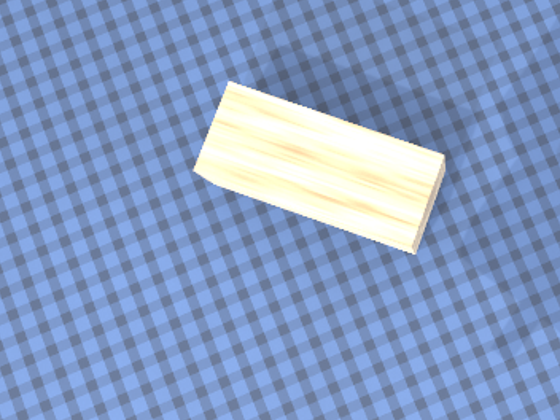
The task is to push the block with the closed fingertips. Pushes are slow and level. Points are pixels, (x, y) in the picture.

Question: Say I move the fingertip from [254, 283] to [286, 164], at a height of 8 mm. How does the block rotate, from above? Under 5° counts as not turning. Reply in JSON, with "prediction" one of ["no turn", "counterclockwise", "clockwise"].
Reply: {"prediction": "clockwise"}
